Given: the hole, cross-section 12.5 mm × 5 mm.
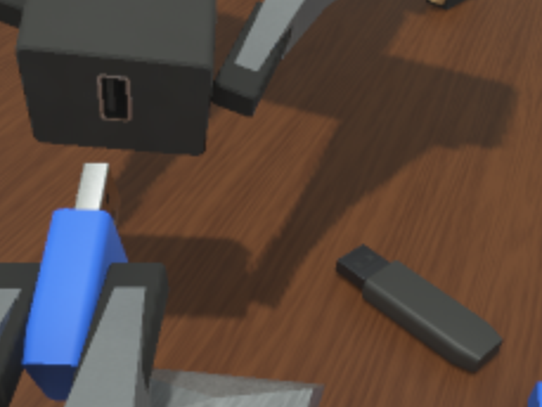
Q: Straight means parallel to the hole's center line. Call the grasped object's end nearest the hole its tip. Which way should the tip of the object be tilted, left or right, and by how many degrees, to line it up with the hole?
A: Left, 3 degrees
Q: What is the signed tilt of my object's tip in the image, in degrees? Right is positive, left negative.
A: 3°
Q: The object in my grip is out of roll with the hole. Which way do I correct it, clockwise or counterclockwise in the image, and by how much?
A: Clockwise, by 9°.
